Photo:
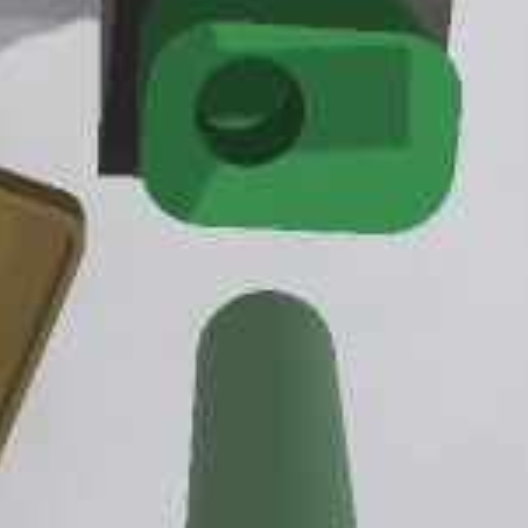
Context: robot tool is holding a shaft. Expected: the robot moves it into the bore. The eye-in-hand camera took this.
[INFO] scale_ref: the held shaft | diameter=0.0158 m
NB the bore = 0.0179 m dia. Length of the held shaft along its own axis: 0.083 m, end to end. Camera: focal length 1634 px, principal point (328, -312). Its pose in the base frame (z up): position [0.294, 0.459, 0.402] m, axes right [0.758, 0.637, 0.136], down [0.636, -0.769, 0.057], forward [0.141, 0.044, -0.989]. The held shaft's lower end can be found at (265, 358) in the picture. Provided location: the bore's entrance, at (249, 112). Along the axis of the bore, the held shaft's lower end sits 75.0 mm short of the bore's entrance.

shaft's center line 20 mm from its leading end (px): (268, 449)
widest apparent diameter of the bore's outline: 113 px
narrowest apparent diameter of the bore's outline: 108 px
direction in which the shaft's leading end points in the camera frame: [-0.05, -0.05, 1.00]
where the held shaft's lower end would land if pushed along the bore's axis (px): (219, 140)
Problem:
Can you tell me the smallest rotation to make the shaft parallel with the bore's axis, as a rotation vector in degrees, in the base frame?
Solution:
[-3, 4, 0]
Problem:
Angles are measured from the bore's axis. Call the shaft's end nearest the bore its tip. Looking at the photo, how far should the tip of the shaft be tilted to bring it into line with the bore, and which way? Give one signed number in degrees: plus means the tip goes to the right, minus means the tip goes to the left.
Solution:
-5°
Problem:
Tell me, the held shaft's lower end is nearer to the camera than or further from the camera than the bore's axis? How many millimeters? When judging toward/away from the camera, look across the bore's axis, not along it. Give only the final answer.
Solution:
further, 3.2 mm
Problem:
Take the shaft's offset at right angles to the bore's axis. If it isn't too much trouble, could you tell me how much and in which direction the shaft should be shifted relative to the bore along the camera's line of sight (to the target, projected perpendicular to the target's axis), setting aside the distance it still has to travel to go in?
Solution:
3.2 mm toward the camera
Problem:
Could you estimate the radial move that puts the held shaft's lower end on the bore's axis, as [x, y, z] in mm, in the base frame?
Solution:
[0.8, 6.5, 0.0]
